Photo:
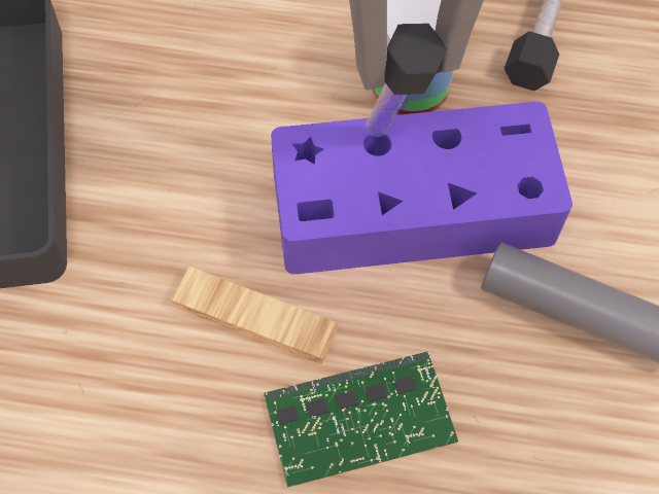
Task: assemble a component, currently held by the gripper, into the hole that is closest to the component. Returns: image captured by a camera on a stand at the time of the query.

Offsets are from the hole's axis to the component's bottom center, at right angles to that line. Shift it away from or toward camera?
Toward
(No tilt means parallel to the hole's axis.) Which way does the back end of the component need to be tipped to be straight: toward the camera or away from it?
The back end needs to be tipped away from the camera.
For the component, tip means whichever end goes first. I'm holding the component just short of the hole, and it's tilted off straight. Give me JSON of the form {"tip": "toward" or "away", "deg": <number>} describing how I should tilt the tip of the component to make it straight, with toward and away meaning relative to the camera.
{"tip": "toward", "deg": 10}
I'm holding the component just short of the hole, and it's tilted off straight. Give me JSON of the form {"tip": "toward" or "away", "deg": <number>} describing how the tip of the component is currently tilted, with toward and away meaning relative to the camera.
{"tip": "away", "deg": 10}
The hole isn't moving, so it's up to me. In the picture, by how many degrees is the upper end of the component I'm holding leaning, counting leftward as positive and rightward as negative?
-9°
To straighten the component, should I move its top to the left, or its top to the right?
Top to the left
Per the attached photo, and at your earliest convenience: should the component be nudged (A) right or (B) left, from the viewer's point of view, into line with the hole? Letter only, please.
A
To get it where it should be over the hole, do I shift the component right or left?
right
